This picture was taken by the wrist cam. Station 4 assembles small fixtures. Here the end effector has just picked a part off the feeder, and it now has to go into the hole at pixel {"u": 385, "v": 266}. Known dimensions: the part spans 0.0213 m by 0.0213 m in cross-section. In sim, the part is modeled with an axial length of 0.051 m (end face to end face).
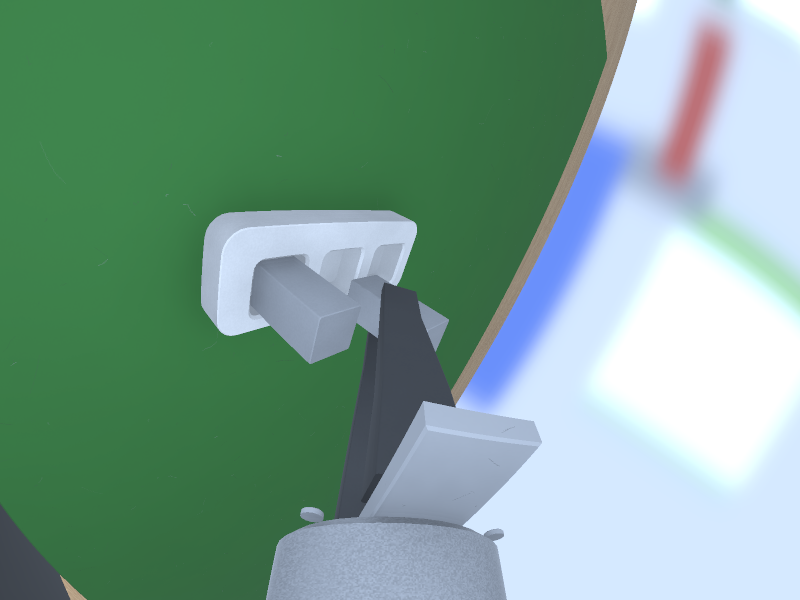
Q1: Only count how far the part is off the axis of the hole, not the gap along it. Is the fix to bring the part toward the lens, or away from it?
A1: Away from the lens, 7.7 mm.
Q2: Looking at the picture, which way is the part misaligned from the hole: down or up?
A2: Down
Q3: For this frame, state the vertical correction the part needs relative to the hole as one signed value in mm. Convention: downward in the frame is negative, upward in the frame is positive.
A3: +21.0 mm
